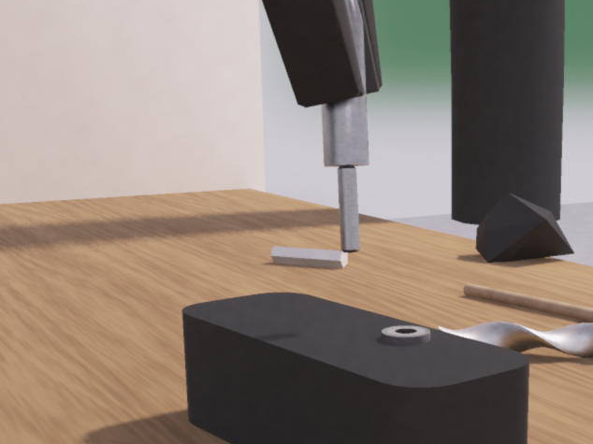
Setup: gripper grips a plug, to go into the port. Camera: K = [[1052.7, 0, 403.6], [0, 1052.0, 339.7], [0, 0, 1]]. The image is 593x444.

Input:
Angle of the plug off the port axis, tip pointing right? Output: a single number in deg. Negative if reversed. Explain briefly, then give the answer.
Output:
Tip at [350, 252]
20 mm back along its center line: [346, 156]
If it were straight, that would be at [349, 156]
The difference has a component of 3.1 px left
At about 4.85 px/mm, that's 3.1 / 4.85 = 0.6 mm
Its top leans asin(0.6 / 20) = 2° that way, so its tip points right
Final answer: 2
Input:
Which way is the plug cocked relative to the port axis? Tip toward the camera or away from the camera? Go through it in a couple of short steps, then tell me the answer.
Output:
If it were straight, the plug would be seen about 81° from end-on
It's seen about 88° from end-on
Its top leans 88 - 81 = 7° away from the camera, so its tip points toward the camera
Final answer: toward
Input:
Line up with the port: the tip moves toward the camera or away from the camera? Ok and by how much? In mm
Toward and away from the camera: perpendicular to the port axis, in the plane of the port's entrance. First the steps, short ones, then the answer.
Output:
Tip at [350, 252], port at [405, 331]
Gap along the axis ≈ 14.1 mm
Pushed straight in, it lands at [351, 317]
Its miss has a component of 14.0 px away from the camera
Scale that way ≈ 1.12 px/mm
Offset = 14.0 / 1.12 = 12.5 mm
Final answer: toward, 12.5 mm
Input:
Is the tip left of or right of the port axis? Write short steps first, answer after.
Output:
Tip at [350, 252], port at [405, 331]
Gap along the axis ≈ 14.1 mm
Pushed straight in, it lands at [351, 317]
Its miss has a component of 54.0 px left
Scale that way ≈ 4.82 px/mm
Offset = 54.0 / 4.82 = 11.2 mm
Final answer: left
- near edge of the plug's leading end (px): [350, 252]
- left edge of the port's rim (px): [394, 331]
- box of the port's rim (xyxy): [394, 328, 417, 333]
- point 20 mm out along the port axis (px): [405, 232]
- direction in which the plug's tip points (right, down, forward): [0.04, 0.99, 0.12]
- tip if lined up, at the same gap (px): [405, 262]
